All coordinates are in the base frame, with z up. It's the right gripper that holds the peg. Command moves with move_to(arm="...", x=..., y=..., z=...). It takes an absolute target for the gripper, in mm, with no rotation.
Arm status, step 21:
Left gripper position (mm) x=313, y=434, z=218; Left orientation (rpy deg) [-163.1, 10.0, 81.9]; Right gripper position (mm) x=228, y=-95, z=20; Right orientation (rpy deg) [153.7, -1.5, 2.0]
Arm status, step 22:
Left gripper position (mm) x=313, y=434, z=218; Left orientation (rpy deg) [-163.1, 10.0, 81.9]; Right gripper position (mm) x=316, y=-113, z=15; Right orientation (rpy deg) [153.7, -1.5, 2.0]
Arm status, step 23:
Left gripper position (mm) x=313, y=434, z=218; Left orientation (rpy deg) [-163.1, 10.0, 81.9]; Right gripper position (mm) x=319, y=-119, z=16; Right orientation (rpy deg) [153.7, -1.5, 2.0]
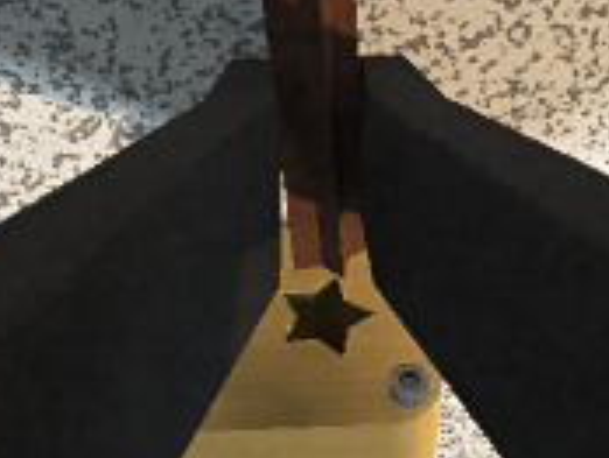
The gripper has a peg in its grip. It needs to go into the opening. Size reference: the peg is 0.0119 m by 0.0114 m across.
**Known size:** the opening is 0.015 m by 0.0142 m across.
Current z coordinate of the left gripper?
218
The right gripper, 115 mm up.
move_to(arm="right", x=319, y=-119, z=131)
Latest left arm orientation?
[-163.1, 10.0, 81.9]
